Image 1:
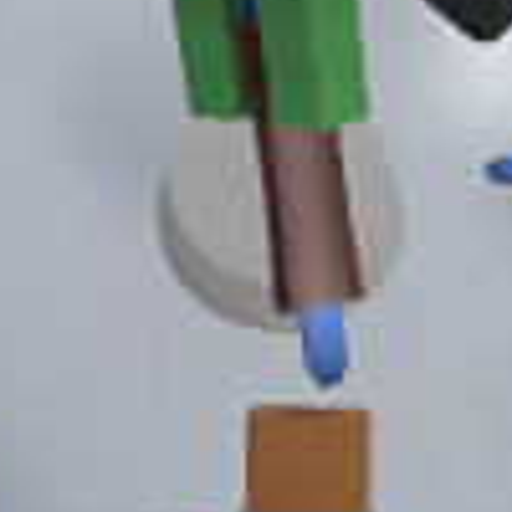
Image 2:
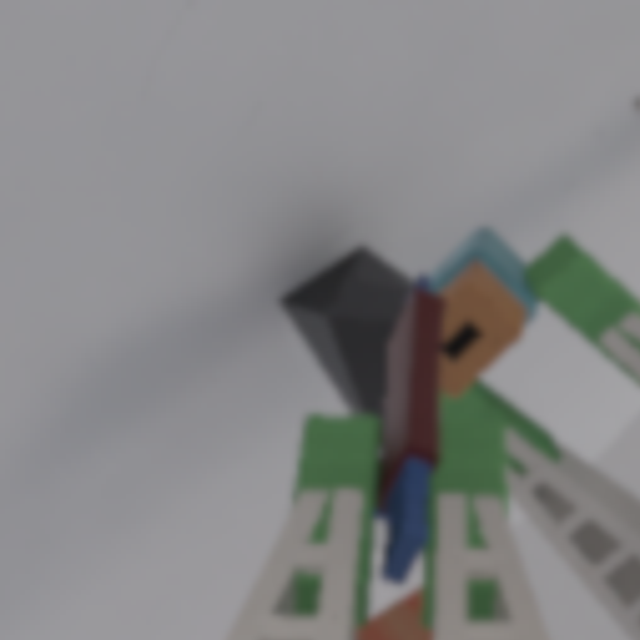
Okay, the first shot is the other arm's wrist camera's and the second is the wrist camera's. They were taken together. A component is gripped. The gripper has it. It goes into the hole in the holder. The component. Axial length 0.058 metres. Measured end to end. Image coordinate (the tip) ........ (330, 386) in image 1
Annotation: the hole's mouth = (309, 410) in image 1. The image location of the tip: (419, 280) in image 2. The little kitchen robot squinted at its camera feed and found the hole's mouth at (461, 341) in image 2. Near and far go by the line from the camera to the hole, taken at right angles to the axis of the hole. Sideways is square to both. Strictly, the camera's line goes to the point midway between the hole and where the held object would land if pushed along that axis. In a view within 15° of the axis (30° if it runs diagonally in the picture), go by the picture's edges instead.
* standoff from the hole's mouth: 2 mm
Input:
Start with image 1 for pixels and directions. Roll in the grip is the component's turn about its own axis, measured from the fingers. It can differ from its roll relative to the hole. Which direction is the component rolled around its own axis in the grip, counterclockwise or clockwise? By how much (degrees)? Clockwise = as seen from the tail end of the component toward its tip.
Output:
Hard to tell from this view: somewhere between 25 deg clockwise and 8 deg counterclockwise. A closer look or another angle would help.
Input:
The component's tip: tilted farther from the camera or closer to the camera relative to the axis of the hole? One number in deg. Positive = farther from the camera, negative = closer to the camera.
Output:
15
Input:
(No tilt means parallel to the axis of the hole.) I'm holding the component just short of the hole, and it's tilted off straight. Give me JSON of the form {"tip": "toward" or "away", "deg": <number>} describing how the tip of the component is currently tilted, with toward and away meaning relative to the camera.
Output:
{"tip": "away", "deg": 15}
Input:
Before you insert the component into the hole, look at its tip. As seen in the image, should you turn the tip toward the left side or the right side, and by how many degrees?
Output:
The left side, 8 degrees
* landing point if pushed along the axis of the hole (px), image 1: (329, 402)
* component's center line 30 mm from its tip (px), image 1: (298, 148)
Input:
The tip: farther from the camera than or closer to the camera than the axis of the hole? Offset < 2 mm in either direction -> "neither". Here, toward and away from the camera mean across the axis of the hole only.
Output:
farther
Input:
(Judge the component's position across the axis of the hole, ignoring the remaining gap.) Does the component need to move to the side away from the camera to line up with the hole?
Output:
No
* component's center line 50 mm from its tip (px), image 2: (406, 511)
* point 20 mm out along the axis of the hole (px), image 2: (447, 385)
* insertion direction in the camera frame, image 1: [-0.04, 0.98, 0.21]
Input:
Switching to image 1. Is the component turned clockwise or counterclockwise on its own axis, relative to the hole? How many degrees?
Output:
Can't tell exactly from this view: probably between 1 deg counterclockwise and 34 deg counterclockwise. I'd look again from closer, or from another side.
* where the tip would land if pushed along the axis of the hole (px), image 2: (420, 277)
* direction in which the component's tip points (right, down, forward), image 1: [0.09, 0.88, 0.47]
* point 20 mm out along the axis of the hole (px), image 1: (313, 241)
